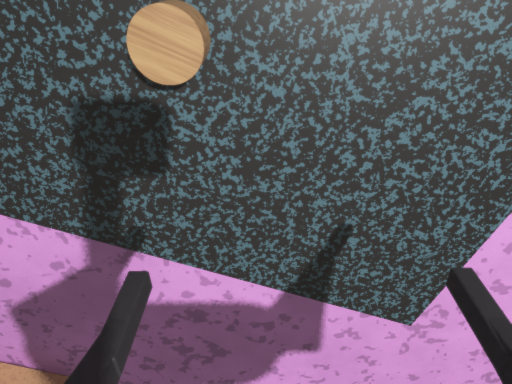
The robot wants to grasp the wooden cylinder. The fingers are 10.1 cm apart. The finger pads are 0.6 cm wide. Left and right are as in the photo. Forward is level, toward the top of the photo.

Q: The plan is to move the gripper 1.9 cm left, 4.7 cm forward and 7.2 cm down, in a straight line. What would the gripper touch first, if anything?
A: Nothing

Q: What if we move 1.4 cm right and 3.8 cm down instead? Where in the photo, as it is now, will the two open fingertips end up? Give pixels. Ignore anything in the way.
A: [205, 216] and [441, 213]

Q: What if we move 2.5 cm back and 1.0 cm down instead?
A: [167, 307] and [419, 305]

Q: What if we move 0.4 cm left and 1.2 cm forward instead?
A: [132, 251] and [444, 247]
